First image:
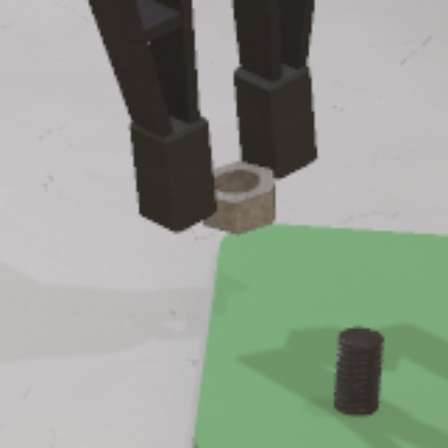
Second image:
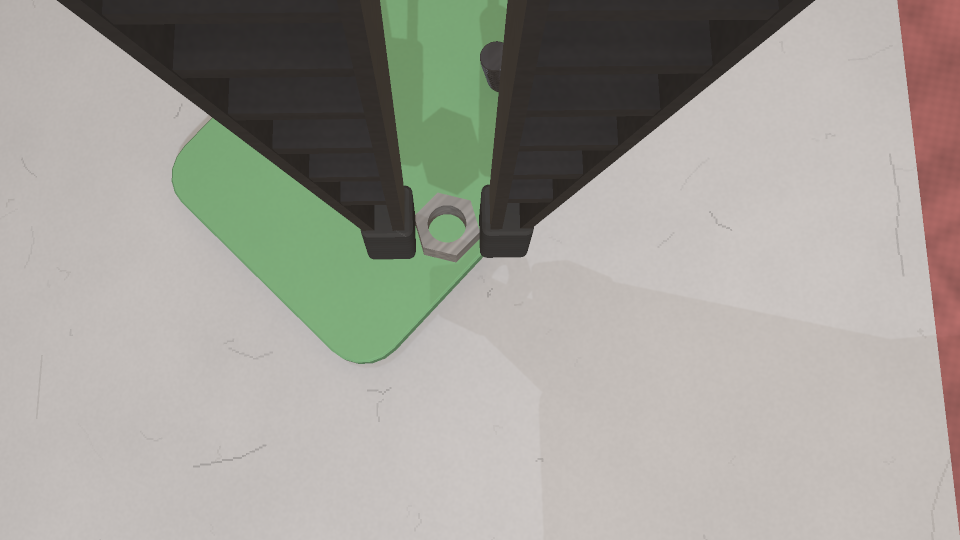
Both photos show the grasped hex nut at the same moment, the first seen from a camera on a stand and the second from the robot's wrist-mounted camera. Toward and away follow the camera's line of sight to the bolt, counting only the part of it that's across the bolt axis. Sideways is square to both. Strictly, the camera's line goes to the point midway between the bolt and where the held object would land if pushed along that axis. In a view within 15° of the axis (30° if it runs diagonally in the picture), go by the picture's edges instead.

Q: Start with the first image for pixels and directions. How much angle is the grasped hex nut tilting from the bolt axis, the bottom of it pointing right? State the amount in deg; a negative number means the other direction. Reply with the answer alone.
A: 7
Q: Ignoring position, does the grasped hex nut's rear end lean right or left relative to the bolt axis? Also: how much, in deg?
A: 7 degrees left
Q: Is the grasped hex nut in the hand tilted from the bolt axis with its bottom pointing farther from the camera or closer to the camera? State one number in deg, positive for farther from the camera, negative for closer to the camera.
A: 8
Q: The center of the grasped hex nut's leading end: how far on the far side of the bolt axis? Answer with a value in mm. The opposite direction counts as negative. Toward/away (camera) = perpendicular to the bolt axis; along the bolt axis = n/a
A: 29.4
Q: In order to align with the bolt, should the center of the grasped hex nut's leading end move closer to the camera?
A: yes
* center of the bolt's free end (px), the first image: (361, 336)
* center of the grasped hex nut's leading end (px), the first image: (239, 214)
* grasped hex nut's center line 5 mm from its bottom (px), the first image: (236, 182)
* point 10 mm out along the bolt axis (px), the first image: (366, 264)
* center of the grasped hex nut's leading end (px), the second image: (447, 232)
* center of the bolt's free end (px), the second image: (495, 55)
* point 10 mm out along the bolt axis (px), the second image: (487, 30)
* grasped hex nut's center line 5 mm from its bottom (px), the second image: (447, 223)
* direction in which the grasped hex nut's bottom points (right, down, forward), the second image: [-0.03, 0.24, 0.97]
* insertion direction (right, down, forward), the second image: [0.15, 0.22, 0.96]
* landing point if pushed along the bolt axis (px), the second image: (450, 237)
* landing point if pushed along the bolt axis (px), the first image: (238, 236)
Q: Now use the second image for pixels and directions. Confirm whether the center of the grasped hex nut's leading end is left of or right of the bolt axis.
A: left
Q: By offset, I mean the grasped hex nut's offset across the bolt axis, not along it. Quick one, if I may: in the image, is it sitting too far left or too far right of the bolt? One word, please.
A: left
